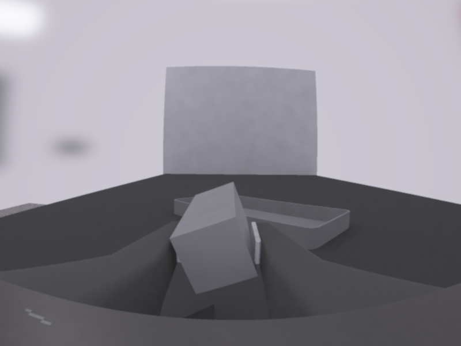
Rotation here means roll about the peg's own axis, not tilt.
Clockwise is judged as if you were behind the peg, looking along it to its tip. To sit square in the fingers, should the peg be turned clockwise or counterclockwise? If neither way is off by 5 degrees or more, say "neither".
Clockwise
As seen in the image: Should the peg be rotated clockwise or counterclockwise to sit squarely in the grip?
Clockwise
